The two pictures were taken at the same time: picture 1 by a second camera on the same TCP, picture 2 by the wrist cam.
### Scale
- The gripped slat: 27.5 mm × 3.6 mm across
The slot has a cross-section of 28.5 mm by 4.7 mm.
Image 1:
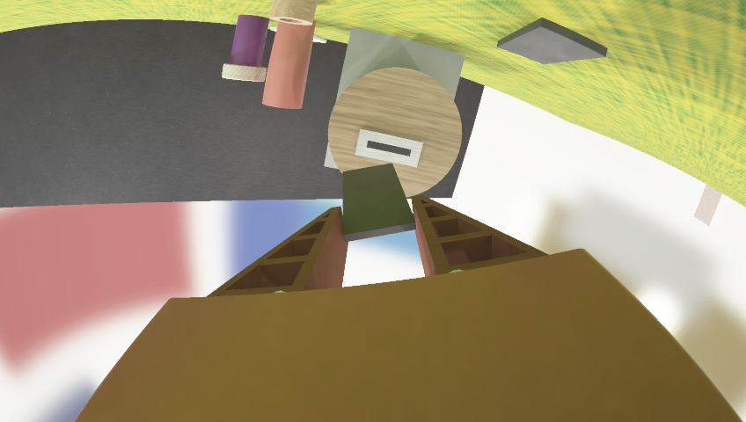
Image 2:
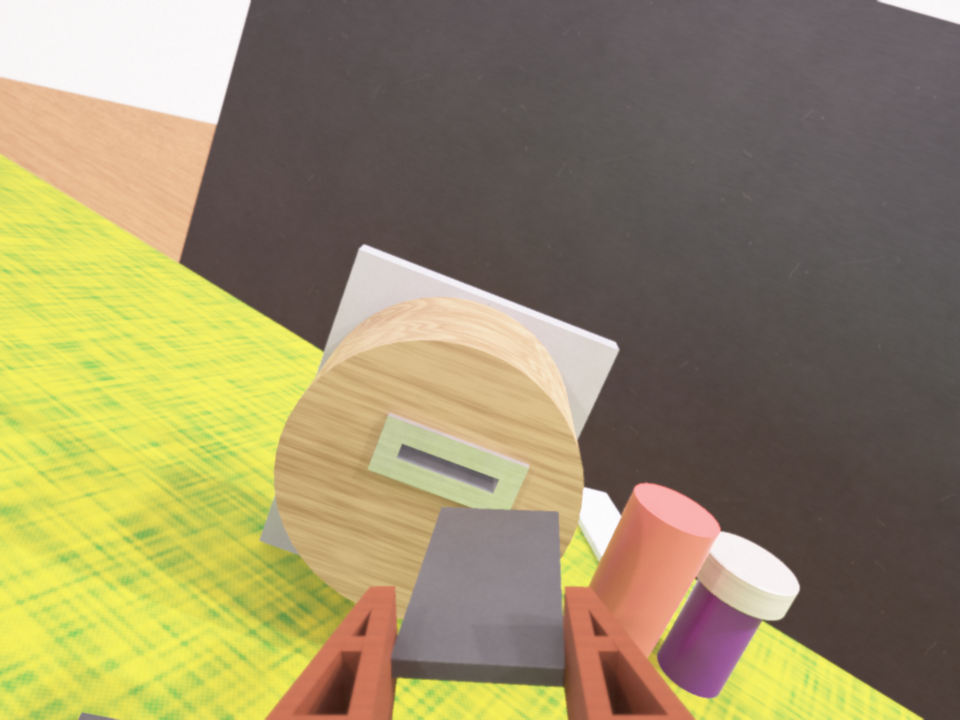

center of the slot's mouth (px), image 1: (389, 148)
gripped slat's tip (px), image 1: (367, 170)
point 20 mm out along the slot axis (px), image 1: (391, 156)
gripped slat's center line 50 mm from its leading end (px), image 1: (377, 215)
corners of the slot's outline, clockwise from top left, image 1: (367, 140), (411, 149), (409, 156), (366, 147)
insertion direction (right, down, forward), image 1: [-0.02, -0.41, 0.91]
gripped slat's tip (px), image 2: (499, 516)
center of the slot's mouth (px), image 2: (447, 468)
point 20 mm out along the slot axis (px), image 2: (442, 503)
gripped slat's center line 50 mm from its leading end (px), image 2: (482, 630)
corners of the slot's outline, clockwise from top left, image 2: (402, 443), (499, 479), (493, 493), (396, 458)
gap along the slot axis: 31.3 mm
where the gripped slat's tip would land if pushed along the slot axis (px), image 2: (500, 460)
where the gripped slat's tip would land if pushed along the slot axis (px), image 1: (367, 156)
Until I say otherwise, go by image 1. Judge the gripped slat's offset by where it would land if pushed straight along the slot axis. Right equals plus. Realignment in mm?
13.8 mm
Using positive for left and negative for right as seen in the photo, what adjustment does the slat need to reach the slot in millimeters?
-13.8 mm
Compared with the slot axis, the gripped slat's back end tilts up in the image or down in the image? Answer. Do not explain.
down
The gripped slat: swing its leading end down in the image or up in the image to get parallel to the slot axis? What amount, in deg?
down, 5 degrees
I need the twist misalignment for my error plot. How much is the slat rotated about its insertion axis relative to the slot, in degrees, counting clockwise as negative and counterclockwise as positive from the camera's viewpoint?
21°
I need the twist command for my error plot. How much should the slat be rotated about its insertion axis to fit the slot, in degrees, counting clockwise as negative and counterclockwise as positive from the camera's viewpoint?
-21°
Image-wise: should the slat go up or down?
Up
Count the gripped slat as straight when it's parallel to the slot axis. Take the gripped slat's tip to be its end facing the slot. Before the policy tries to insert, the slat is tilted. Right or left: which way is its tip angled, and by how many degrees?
Left, 4 degrees
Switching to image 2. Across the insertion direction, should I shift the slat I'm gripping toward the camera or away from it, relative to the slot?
I should shift it away from the camera.
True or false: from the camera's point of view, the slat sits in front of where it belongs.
True
